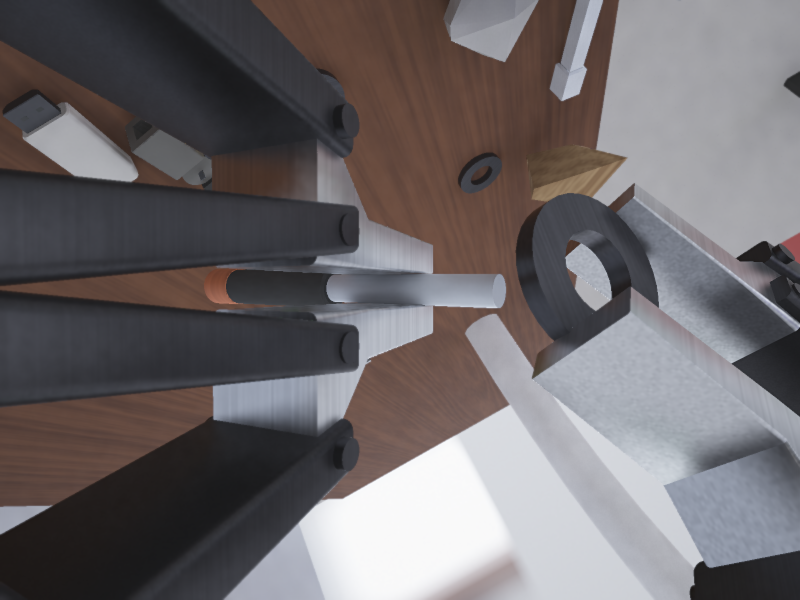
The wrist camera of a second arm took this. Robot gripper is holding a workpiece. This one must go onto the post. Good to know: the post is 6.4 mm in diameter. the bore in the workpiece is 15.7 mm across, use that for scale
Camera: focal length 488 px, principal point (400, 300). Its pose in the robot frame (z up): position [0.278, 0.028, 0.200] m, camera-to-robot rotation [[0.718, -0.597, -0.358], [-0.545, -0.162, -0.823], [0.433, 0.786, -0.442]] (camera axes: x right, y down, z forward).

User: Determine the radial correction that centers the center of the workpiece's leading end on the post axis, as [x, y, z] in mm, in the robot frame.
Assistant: [-1.8, 3.7, 2.3]

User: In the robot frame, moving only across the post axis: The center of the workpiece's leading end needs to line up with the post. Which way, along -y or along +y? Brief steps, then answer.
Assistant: Move toward the bottom of the picture ≈ 2.2 mm, along [-0.62, -0.18, 0.77]
Move to the far side ≈ -4.2 mm, along [0.11, -0.98, -0.14]
y: 2.2 × -0.18 + -4.2 × -0.98 = 3.7 mm
Answer: +y

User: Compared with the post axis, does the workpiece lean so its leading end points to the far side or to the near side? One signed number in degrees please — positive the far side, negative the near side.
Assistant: 27

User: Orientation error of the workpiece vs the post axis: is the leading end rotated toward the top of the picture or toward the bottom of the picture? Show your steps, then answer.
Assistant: Leading end at (580, 280)
10 mm back along its center line: (627, 259)
If it were straight, that would be at (642, 280)
The difference has a component of 20.3 px toward the top of the picture
At about 6.08 px/mm, that's 20.3 / 6.08 = 3.3 mm
Its tail end leans asin(3.3 / 10) = 19° that way, so its leading end points toward the bottom of the picture
Answer: down

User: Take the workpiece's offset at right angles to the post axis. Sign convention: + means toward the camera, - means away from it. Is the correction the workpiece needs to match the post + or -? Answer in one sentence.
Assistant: The correction is +.

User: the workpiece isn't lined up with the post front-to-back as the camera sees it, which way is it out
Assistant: back, away from the camera

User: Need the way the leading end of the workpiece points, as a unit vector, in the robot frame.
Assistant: [-0.81, -0.48, -0.33]

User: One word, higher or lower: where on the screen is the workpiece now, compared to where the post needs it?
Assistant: higher

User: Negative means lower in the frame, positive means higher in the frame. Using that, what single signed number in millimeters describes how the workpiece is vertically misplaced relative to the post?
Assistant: +2.2 mm
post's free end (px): (499, 291)
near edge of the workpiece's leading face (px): (521, 293)
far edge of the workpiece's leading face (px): (629, 269)
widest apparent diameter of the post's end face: 34 px
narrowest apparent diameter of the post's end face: 13 px
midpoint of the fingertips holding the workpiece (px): (587, 271)
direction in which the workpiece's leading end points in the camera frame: [-0.46, 0.30, 0.83]
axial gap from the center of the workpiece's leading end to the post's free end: 13.6 mm
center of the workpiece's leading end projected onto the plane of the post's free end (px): (507, 279)
